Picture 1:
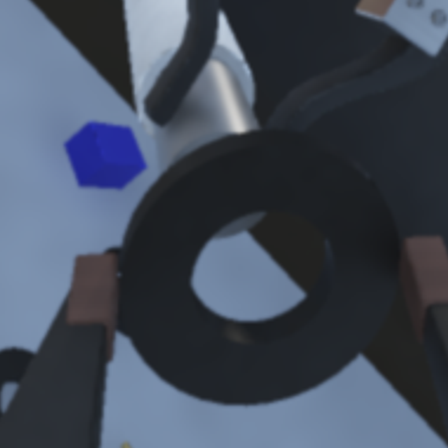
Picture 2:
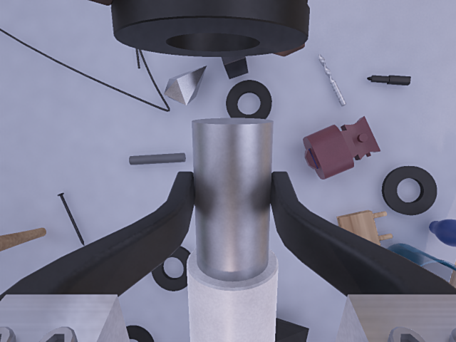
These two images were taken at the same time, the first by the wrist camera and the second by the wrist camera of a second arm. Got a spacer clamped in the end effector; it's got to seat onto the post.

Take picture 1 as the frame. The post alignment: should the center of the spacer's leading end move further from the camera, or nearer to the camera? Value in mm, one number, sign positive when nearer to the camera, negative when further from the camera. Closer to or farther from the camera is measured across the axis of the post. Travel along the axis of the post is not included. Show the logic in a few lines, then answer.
Picture 1: leading end at (258, 257), post at (220, 185)
Picture 2: leading end at (213, 43), post at (232, 120)
Let g be the gap along the axis, d the offset away from picture 1's camera, and s the offset to the right in picture 1
s ≈ 3.0 mm
In picture 1 it looks 14.4 mm out along the axis: 0.49 g + 0.87 d - 0.01 s = 14.4
In picture 2 it looks 21.4 mm out along the axis: 1.0 g + 0.05 d - 0.06 s = 21.4
Solving: g = 21.4 mm, d = 4.6 mm
Answer: 4.6
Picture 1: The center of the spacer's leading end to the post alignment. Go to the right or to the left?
left
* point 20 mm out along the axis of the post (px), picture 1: (235, 238)
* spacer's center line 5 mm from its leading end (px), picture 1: (262, 273)
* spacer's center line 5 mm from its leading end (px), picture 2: (213, 24)
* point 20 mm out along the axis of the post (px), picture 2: (232, 49)
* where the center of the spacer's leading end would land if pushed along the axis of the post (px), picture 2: (214, 120)
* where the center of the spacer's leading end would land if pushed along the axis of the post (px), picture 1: (239, 199)
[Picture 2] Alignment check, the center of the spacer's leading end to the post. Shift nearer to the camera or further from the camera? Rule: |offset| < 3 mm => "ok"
ok
